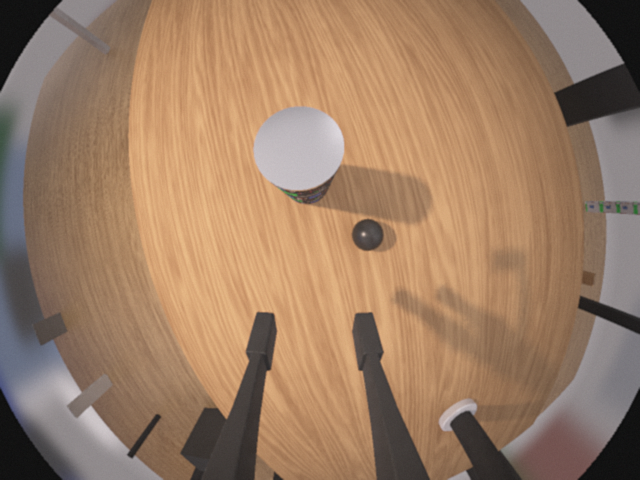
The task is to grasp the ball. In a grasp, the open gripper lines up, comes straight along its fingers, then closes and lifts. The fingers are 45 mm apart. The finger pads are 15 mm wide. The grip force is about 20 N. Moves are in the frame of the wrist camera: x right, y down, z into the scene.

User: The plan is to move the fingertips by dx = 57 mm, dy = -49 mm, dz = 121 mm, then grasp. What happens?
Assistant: It's held firmly, and lifts cleanly.

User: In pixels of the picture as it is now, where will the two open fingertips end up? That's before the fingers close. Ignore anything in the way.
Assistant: (348, 238) and (386, 239)

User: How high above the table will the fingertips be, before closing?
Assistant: 18 mm

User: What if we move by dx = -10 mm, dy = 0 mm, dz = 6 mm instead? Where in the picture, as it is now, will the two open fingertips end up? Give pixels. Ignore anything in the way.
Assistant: (262, 318) and (335, 319)

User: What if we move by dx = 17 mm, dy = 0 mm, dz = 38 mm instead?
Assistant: (307, 304) and (367, 303)

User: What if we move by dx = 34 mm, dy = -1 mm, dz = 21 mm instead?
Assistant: (332, 310) and (395, 307)

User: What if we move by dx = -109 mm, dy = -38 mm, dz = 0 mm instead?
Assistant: (135, 254) and (180, 256)
